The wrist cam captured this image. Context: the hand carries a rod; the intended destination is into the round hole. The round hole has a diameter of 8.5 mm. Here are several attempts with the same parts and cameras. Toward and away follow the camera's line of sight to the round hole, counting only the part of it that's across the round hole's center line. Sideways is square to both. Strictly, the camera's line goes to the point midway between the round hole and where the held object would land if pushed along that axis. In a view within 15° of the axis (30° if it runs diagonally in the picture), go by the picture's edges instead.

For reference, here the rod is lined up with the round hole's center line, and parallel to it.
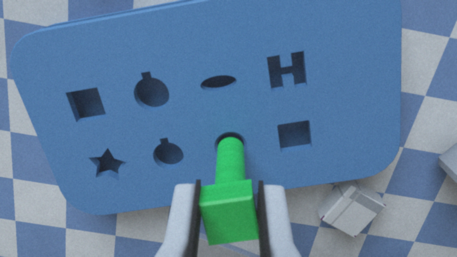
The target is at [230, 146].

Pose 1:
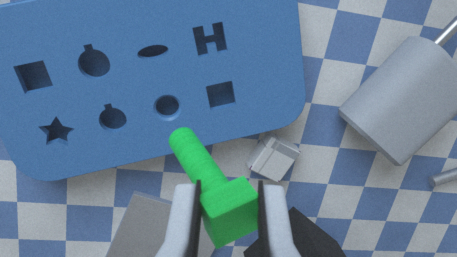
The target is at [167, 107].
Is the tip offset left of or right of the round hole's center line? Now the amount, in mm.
3.4 mm right
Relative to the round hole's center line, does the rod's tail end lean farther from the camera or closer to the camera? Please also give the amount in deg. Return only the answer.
10.8° farther
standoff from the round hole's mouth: 28.2 mm

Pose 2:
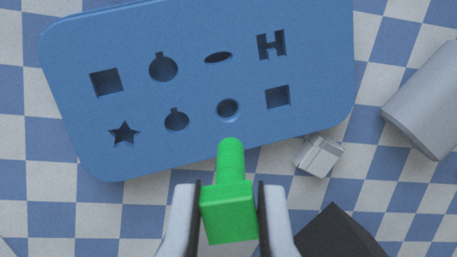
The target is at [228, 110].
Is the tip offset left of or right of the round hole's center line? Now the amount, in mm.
4.8 mm left
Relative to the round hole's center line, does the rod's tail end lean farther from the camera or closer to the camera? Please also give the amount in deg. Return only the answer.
5.4° closer
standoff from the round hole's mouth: 30.3 mm

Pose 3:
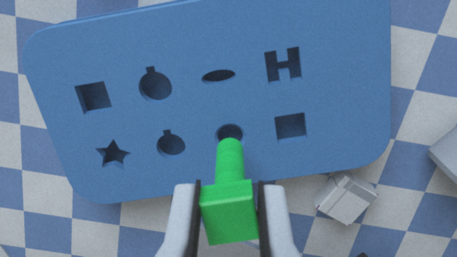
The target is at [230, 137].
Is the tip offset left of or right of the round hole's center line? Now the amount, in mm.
0.0 mm
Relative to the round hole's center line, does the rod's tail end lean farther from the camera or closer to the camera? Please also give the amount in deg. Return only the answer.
0.0°
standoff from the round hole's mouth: 7.9 mm

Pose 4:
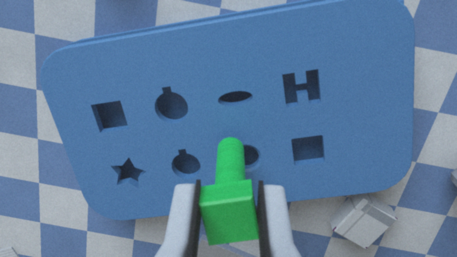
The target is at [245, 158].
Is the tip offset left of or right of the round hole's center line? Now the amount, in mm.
5.0 mm left
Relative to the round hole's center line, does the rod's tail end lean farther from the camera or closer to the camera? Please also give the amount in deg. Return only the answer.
0.0°
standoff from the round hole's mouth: 3.7 mm

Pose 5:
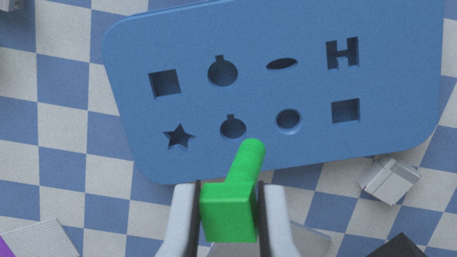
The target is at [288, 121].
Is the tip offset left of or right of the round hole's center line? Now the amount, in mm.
13.3 mm left
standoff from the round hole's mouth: 19.9 mm

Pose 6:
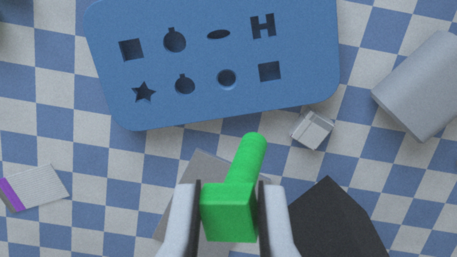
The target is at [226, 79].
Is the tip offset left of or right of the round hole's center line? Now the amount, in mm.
9.4 mm right
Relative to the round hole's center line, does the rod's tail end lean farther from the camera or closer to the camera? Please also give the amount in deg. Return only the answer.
4.0° farther
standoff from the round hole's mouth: 66.3 mm

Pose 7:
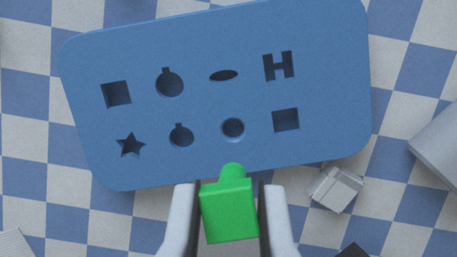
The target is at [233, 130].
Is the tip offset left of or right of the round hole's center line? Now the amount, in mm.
0.1 mm left
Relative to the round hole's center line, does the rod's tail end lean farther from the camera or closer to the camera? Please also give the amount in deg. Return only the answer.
11.7° closer
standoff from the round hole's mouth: 27.8 mm
